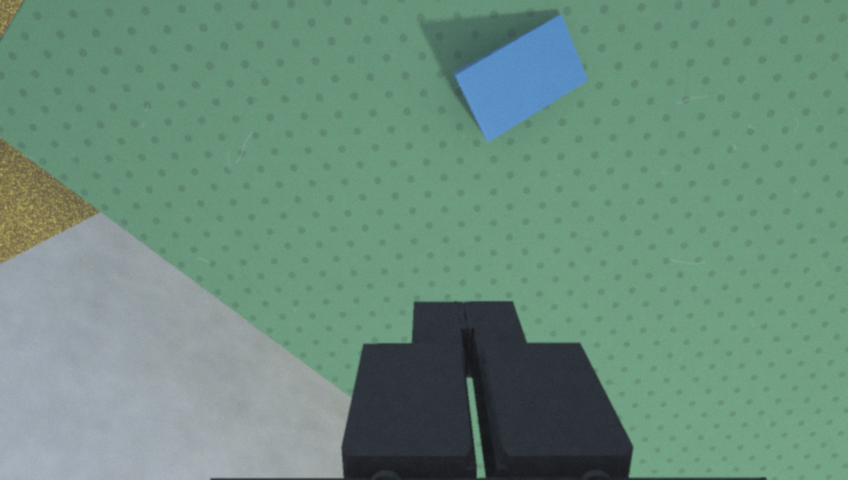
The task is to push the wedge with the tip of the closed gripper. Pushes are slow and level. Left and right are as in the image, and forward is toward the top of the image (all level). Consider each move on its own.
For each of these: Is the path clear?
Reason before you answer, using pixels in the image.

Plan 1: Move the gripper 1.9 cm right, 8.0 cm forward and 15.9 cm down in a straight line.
Path of the gripper's tip: (462, 324) to (483, 36)
Height above the table: 18.8 cm to 2.9 cm
Nothing is in the way.
Answer: Yes.

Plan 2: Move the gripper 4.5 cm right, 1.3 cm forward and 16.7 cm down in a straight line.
Path of the gripper's tip: (462, 324) to (523, 161)
Height above the table: 18.8 cm to 2.1 cm
Nothing is in the way.
Answer: Yes.

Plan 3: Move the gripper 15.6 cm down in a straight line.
Path of the gripper's tip: (462, 324) to (445, 188)
Height above the table: 18.8 cm to 3.3 cm
Nothing is in the way.
Answer: Yes.
